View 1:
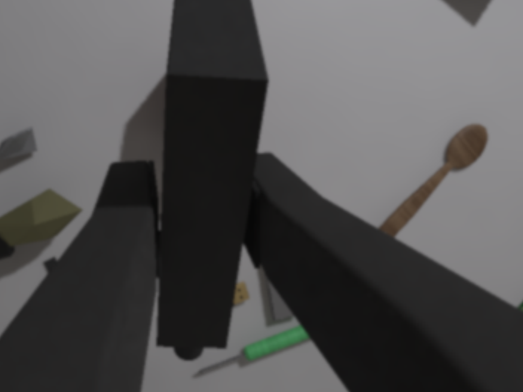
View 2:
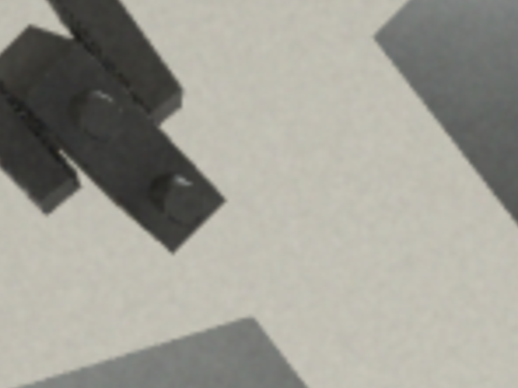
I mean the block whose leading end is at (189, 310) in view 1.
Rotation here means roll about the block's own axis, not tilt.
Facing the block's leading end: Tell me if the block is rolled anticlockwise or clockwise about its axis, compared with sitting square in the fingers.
Anticlockwise
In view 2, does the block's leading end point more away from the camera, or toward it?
Toward
